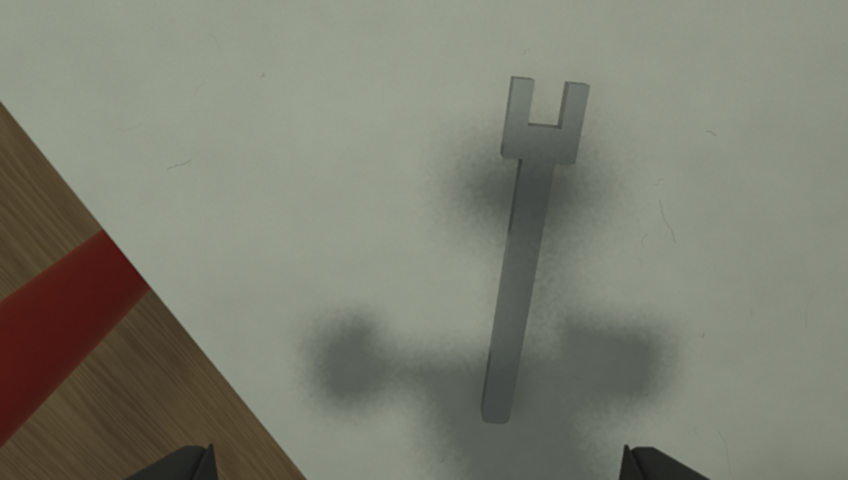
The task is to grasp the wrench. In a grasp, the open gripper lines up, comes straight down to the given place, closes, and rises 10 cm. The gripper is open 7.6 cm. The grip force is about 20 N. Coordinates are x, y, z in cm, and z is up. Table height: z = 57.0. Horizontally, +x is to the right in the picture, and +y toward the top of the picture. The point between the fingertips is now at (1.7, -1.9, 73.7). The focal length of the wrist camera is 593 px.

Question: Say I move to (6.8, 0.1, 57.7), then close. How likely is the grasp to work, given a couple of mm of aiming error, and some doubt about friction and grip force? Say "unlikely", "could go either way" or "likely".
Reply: could go either way

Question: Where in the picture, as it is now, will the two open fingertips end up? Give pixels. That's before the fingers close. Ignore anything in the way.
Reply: (450, 158) and (628, 159)

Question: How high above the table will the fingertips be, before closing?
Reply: 0.7 cm

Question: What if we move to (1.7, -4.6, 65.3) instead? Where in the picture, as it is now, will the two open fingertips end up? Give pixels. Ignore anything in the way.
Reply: (307, 352) and (532, 352)
